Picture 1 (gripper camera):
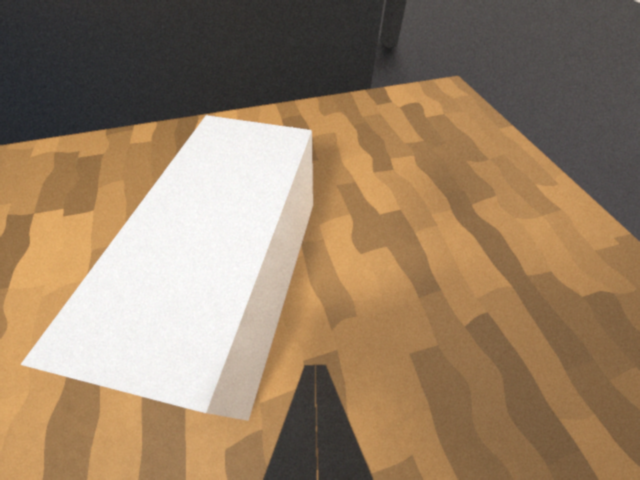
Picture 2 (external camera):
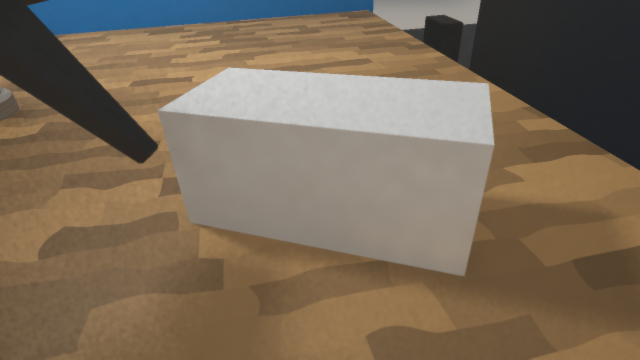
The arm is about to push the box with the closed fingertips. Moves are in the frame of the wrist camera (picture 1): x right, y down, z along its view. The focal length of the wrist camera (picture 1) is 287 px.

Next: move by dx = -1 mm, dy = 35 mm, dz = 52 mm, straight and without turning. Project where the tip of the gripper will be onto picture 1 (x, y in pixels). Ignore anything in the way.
(315, 391)

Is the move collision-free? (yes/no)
yes
